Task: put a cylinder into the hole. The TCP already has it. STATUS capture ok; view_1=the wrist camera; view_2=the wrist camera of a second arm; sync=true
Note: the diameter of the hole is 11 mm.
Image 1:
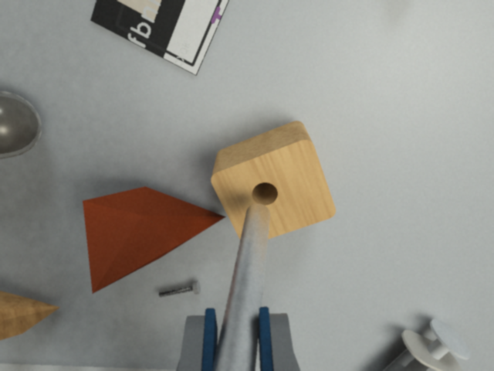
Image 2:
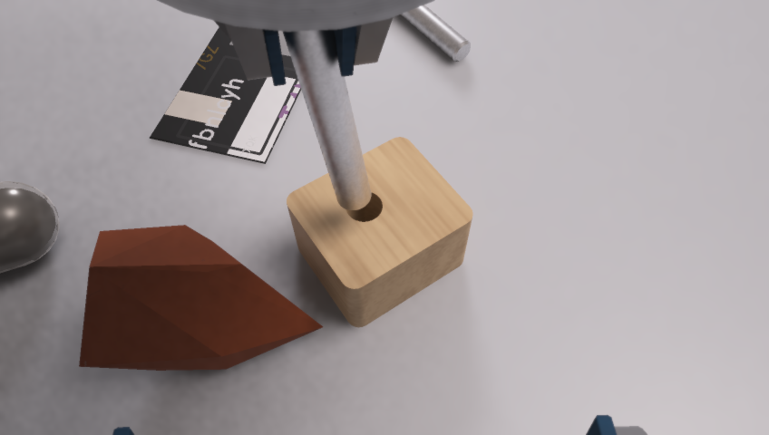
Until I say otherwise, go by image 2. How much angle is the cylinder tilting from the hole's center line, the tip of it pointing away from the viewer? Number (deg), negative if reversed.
+1.2
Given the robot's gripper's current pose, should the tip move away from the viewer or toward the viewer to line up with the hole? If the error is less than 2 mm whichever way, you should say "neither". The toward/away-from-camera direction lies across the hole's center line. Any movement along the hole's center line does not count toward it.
Away
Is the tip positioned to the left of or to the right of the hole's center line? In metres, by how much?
0.003 m left
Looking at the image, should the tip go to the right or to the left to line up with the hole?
Right
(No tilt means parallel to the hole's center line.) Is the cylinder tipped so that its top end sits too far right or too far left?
left
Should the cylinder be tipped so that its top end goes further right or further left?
right
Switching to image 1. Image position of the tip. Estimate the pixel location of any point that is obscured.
(258, 212)
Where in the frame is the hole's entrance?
(264, 194)
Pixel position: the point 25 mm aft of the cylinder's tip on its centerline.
(252, 250)
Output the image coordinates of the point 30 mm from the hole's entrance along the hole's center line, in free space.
(268, 233)
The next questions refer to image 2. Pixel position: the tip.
(354, 197)
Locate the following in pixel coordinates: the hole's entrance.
(364, 206)
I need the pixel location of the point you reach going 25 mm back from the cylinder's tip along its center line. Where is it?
(339, 142)
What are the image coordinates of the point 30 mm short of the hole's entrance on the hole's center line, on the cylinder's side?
(359, 141)
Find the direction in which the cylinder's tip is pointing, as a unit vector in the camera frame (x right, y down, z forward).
[0.11, 0.51, 0.85]
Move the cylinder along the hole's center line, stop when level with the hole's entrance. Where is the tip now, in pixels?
(356, 217)
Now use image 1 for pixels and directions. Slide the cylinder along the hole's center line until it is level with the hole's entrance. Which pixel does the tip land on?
(257, 200)
